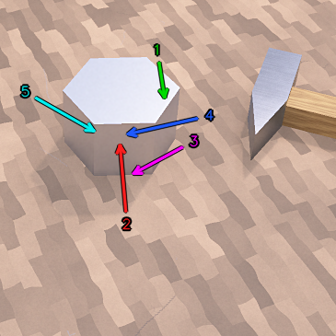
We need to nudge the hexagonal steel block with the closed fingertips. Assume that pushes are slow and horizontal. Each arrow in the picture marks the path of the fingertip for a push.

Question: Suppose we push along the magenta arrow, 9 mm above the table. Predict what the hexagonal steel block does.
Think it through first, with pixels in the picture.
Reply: The push goes from (182, 147) to (133, 173).
In the picture, it goes mostly left.
The center of mass is at (120, 115). Projected to the push's height, it's at (120, 129).
The push's line passes below the center of mass.
Pushing left, below the center of mass, turns it clockwise.
Answer: It slides, and turns clockwise by about 15° (seen from above).
